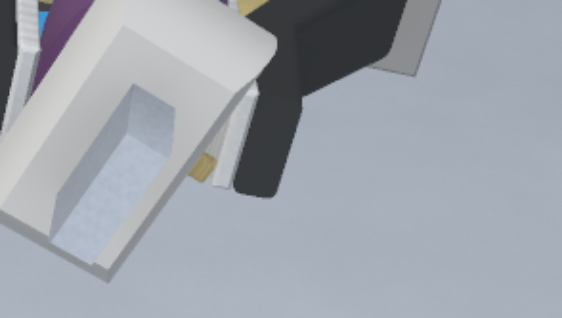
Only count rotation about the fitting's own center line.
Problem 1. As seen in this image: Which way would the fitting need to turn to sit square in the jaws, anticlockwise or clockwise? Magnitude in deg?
19 deg anticlockwise
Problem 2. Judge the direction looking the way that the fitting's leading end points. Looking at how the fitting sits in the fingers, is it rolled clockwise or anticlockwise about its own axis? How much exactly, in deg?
19 deg anticlockwise
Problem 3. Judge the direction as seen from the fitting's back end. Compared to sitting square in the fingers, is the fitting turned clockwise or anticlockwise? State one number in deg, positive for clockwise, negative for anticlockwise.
-19
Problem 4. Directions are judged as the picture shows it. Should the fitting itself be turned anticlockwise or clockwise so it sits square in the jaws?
anticlockwise
